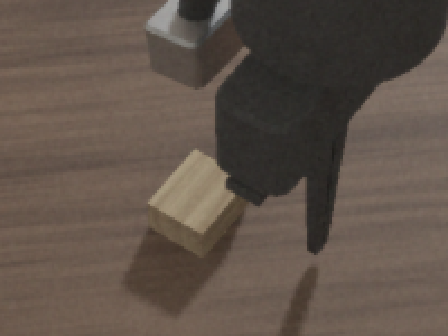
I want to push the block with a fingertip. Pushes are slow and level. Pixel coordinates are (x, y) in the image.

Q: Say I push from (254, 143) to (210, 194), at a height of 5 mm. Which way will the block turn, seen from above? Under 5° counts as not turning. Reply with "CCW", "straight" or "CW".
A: straight
